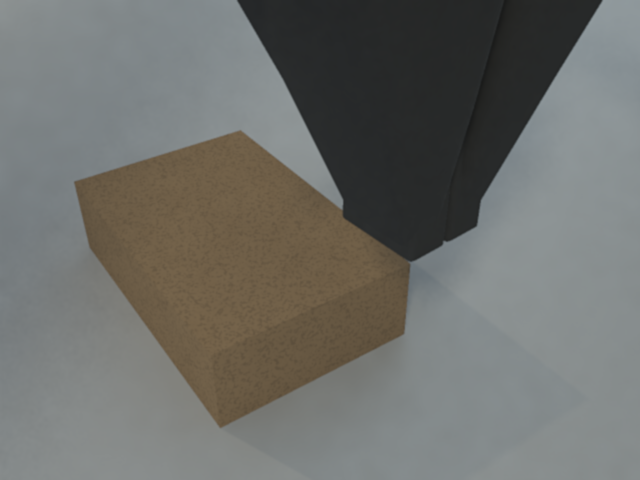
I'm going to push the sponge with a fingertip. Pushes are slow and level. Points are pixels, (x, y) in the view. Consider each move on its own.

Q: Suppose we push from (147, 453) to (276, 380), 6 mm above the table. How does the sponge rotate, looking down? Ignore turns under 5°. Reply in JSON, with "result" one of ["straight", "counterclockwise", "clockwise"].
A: {"result": "counterclockwise"}

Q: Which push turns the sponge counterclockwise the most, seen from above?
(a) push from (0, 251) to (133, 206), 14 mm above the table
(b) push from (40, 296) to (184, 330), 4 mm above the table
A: (b)

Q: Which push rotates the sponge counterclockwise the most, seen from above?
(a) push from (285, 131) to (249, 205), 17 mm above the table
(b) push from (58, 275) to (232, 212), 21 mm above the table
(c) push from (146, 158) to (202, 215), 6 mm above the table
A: (a)
